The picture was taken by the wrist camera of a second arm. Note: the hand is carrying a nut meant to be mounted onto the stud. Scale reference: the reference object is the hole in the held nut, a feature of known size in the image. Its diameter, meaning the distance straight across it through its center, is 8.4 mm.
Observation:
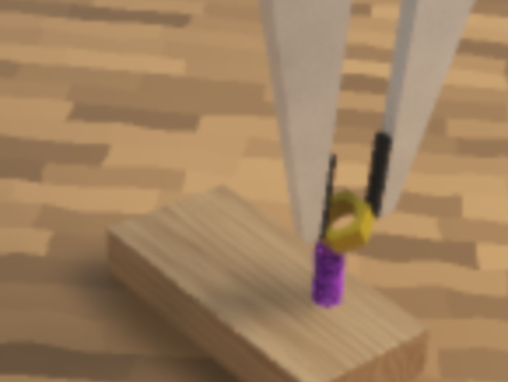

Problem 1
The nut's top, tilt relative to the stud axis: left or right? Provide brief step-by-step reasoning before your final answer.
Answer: Leading end at (346, 230)
10 mm back along its center line: (335, 207)
If it were straight, that would be at (349, 195)
The difference has a component of 12.7 px left
At about 4.17 px/mm, that's 12.7 / 4.17 = 3.0 mm
Its top leans asin(3.0 / 10) = 17° that way, so its leading end points right
=> Left
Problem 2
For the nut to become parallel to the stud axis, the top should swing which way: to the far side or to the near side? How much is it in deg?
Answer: Far side, 23°
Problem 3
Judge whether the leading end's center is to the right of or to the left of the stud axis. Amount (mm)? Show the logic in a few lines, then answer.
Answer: Leading end at (346, 230), stud at (330, 245)
Gap along the axis ≈ 3.3 mm
Pushed straight on, it lands at (345, 241)
Its miss has a component of 14.8 px right
Scale that way ≈ 4.05 px/mm
Offset = 14.8 / 4.05 = 3.7 mm
=> Right, 3.7 mm
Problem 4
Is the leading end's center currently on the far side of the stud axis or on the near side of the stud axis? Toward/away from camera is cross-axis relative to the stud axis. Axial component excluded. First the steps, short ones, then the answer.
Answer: Leading end at (346, 230), stud at (330, 245)
Gap along the axis ≈ 3.3 mm
Pushed straight on, it lands at (345, 241)
Its miss has a component of 5.7 px to the far side
Scale that way ≈ 2.26 px/mm
Offset = 5.7 / 2.26 = 2.5 mm
=> Far side
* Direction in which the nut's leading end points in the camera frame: [0.22, 0.47, 0.85]
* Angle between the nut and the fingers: 28°
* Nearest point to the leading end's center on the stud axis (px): (331, 234)
